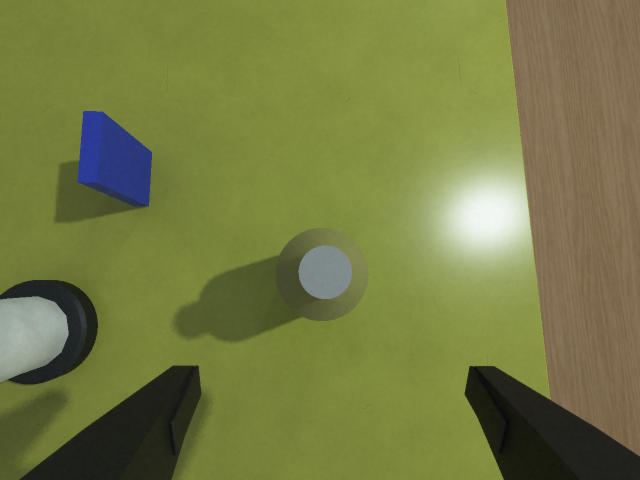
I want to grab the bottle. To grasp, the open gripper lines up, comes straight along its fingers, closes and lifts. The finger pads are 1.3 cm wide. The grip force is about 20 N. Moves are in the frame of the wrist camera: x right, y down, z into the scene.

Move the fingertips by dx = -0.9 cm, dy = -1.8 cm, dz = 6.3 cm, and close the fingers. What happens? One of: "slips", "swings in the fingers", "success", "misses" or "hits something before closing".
slips
